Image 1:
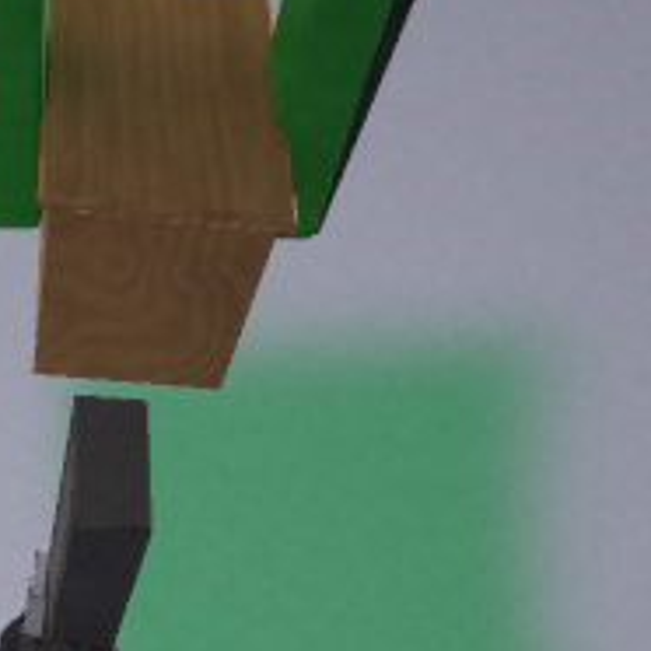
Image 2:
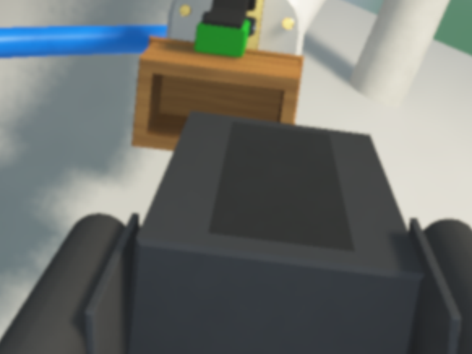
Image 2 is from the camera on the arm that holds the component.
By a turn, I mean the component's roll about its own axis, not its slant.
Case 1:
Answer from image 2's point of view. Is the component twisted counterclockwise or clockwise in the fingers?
Clockwise

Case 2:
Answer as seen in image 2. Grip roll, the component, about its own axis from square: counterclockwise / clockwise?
Clockwise

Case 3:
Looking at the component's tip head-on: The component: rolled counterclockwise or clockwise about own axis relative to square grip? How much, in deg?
Counterclockwise, 6.8 degrees

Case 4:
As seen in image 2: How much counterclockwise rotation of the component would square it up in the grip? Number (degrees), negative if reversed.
6.8
